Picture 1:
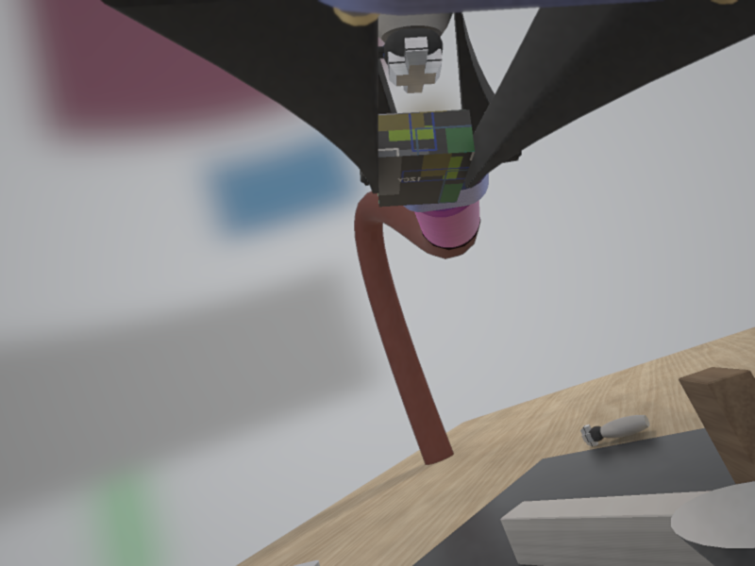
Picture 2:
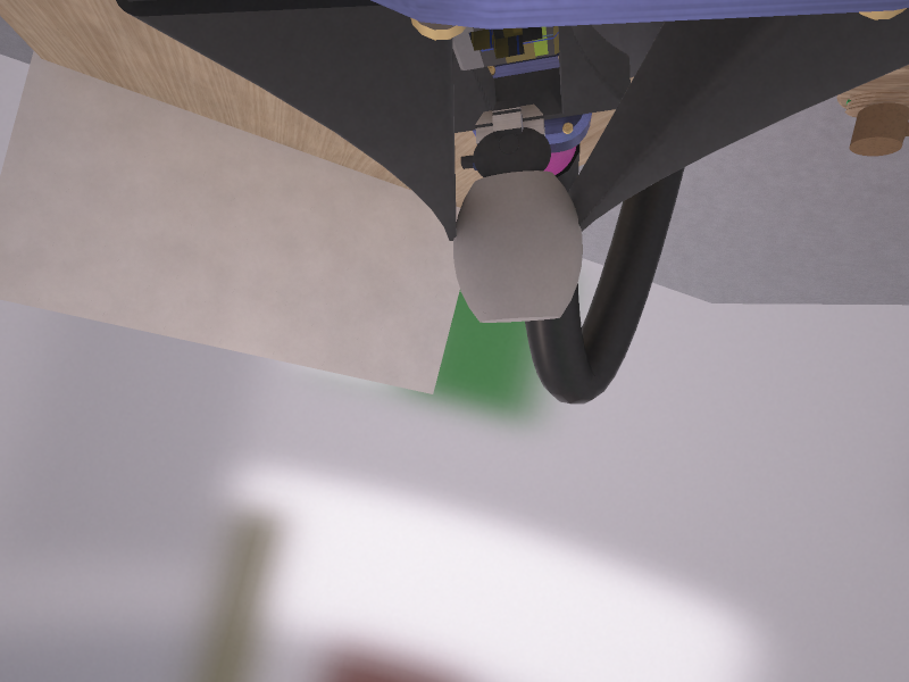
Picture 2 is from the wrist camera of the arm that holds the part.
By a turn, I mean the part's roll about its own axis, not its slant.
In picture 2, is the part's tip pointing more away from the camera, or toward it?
away
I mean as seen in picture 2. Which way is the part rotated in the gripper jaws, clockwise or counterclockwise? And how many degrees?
counterclockwise, 12°
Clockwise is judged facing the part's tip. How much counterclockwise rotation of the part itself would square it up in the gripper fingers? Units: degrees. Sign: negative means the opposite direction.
+12
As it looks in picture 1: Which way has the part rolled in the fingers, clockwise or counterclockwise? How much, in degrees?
clockwise, 12°
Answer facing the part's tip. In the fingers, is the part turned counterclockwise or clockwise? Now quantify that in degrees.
clockwise, 12°
